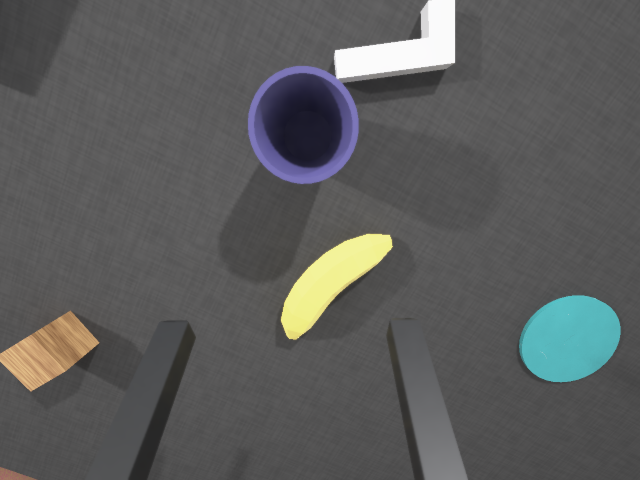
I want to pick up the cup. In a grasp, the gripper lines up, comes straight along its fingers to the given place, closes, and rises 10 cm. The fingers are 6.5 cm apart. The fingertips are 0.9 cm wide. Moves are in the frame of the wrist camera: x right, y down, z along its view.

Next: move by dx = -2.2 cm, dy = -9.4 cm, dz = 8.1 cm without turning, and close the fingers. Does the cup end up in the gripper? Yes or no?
Yes

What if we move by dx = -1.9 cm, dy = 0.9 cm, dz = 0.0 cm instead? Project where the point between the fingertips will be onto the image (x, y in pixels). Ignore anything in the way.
[233, 352]

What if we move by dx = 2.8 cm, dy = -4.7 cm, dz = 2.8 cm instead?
[362, 195]

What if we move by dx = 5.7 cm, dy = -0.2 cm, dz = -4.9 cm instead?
[589, 393]

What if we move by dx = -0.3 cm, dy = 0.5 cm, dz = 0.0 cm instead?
[282, 337]

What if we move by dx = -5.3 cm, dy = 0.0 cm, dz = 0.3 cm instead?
[136, 322]

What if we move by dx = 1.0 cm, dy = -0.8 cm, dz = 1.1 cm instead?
[319, 294]

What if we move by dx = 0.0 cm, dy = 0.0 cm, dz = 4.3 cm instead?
[299, 299]

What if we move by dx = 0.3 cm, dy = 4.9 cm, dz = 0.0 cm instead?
[299, 470]
